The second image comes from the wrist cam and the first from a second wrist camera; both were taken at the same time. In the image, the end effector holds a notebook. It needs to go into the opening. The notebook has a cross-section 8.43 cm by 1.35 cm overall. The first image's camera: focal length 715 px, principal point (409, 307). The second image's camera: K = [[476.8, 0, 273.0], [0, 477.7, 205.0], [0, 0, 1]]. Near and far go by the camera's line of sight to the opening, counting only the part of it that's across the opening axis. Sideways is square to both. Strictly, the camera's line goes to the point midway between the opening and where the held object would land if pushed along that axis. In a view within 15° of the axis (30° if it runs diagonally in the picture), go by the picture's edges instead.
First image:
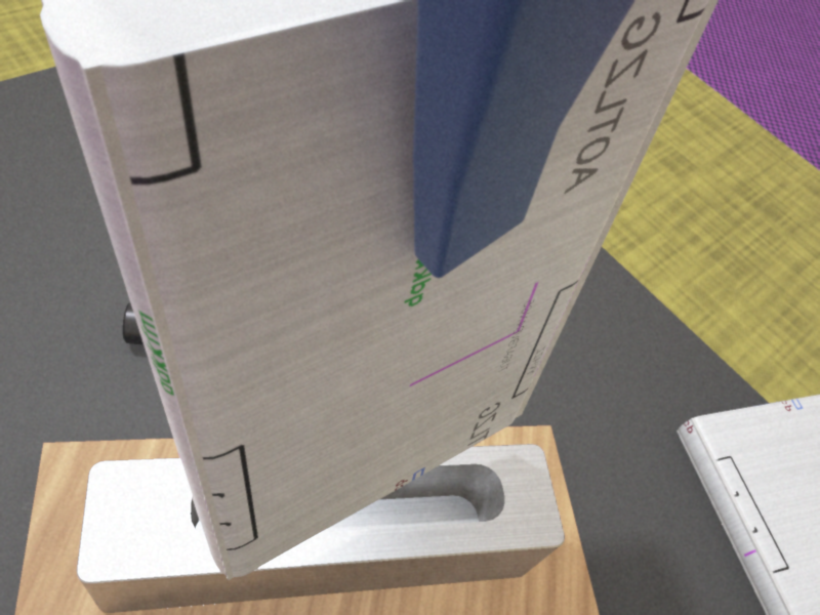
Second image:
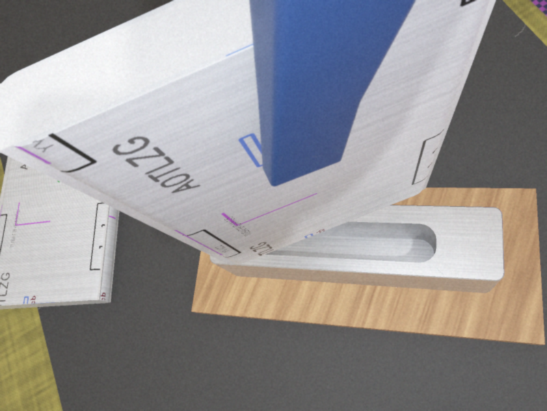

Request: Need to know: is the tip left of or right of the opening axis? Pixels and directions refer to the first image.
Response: right
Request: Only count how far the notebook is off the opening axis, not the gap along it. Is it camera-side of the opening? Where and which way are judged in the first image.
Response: Yes.
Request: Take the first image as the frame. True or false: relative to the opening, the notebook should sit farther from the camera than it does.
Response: True
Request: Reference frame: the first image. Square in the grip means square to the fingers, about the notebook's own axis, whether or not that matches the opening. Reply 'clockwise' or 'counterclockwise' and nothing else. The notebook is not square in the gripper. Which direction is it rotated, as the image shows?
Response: clockwise
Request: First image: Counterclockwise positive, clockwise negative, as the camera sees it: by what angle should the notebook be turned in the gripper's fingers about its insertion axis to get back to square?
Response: 5°
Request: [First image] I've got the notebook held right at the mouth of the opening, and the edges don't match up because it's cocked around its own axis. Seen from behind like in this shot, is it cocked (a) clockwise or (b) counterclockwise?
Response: b
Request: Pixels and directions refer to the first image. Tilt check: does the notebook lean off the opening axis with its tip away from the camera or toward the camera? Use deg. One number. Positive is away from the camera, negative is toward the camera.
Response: -1
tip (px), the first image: (375, 471)
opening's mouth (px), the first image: (354, 499)
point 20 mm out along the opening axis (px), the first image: (365, 471)
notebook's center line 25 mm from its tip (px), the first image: (383, 421)
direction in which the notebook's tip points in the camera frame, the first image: [-0.11, 0.61, 0.78]
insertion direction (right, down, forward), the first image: [-0.20, 0.56, 0.80]
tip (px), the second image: (322, 214)
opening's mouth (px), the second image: (334, 239)
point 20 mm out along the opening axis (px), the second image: (327, 227)
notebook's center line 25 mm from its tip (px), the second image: (315, 197)
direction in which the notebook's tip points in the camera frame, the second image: [0.19, 0.26, 0.95]
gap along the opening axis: 28.1 mm
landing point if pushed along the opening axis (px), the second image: (332, 232)
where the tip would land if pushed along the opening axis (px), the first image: (359, 509)
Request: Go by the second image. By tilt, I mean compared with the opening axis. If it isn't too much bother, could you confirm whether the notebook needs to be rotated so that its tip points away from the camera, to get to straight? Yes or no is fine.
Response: No
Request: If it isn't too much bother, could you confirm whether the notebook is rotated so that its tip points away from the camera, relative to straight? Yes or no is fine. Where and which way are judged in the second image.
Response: Yes
